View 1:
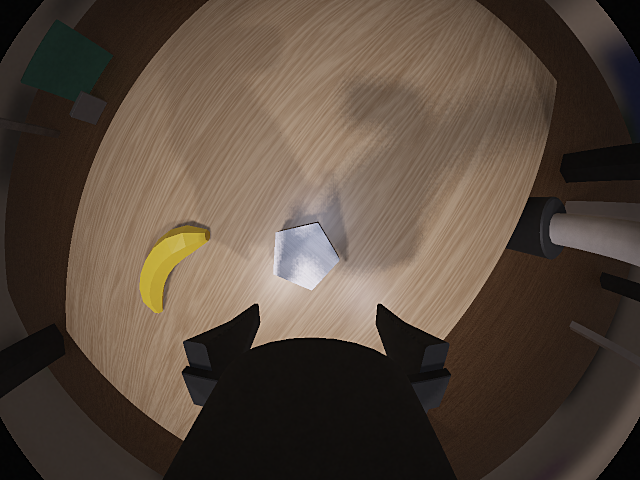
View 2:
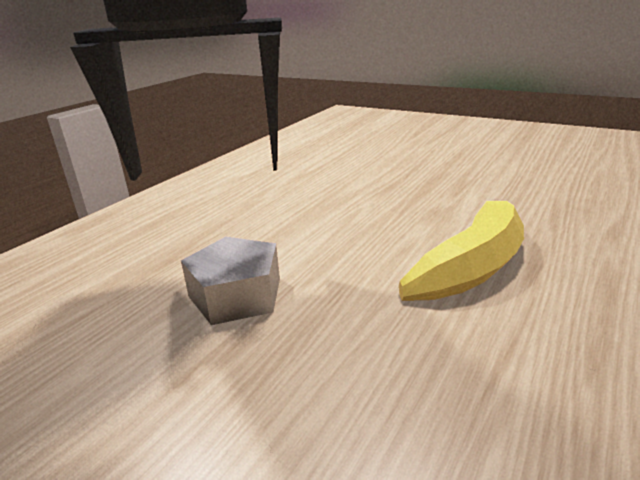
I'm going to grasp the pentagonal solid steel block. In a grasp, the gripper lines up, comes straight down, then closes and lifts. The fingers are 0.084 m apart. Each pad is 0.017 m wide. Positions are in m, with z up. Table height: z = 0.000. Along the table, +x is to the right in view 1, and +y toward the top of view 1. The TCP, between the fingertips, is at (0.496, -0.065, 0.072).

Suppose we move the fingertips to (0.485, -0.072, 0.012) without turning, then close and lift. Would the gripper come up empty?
Yes

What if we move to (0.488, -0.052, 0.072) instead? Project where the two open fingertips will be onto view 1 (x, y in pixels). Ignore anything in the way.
(247, 297) and (366, 298)

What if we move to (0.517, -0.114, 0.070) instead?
(291, 367) and (394, 363)

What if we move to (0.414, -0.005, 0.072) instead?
(159, 232) and (257, 230)

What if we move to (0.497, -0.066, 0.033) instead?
(272, 296) and (367, 296)

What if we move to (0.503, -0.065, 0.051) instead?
(273, 303) and (378, 303)

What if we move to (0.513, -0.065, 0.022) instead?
(290, 291) and (381, 290)

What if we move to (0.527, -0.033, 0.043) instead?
(304, 262) and (406, 261)

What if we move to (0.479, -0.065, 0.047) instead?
(246, 300) and (348, 302)
